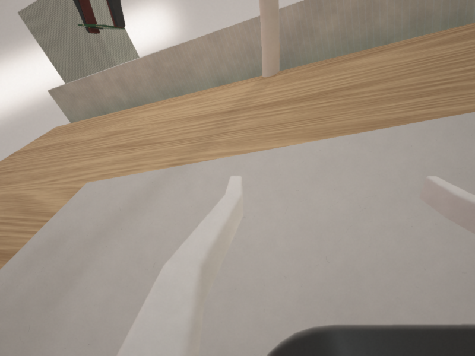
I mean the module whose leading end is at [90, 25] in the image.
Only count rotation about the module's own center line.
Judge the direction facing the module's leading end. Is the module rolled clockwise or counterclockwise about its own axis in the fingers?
clockwise

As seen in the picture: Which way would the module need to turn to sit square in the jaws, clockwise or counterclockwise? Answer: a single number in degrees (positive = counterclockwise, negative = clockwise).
+11
